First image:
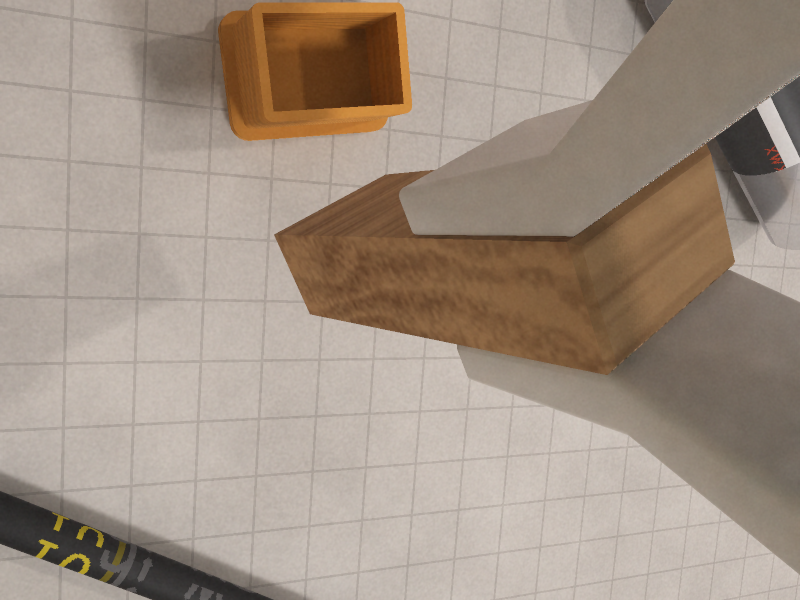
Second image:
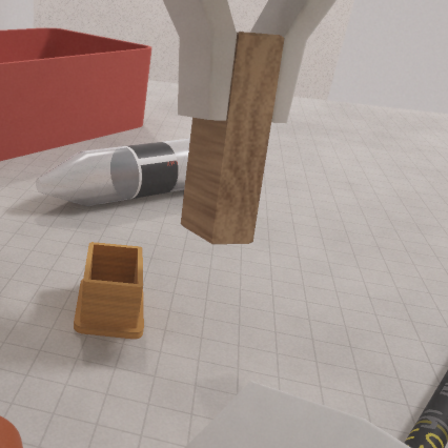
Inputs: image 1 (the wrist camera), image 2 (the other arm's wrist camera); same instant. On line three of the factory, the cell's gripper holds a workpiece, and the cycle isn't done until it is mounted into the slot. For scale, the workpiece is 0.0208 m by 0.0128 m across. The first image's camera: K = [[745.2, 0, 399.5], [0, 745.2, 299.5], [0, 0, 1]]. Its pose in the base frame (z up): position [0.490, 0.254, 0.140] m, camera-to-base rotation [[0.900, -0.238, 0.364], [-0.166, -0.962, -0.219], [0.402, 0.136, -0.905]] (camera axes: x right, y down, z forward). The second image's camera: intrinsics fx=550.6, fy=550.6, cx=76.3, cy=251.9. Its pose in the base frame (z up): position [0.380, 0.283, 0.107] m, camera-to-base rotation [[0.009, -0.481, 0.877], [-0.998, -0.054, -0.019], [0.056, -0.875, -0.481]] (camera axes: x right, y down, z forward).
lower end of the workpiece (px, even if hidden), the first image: (346, 242)
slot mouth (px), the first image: (336, 60)
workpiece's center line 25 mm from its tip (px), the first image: (452, 246)
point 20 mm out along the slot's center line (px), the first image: (381, 39)
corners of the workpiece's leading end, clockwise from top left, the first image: (277, 236), (381, 181), (406, 247), (309, 307)
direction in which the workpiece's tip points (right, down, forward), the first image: [-0.58, -0.08, 0.81]
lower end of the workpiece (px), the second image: (214, 234)
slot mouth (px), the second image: (114, 263)
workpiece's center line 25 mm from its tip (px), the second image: (225, 149)
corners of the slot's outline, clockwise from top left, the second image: (93, 244), (137, 248), (138, 284), (88, 279)
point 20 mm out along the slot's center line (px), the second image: (120, 206)
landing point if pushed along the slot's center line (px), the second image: (205, 283)
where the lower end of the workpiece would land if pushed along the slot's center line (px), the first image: (312, 235)

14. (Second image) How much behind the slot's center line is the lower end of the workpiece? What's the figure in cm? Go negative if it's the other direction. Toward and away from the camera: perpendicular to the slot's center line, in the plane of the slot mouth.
-0.43

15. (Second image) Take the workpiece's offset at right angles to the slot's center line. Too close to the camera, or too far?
Too close.

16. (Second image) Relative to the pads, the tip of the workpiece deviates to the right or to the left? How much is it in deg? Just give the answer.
0 degrees

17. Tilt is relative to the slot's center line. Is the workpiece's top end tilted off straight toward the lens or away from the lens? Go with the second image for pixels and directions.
Away from the lens, 12 degrees.

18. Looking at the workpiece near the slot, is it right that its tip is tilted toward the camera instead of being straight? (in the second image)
Yes

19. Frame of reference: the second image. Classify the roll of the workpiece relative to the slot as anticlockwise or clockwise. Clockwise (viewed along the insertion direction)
anticlockwise

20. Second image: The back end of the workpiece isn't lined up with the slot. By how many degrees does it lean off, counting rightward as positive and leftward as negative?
-2°

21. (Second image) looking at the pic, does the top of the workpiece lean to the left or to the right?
left
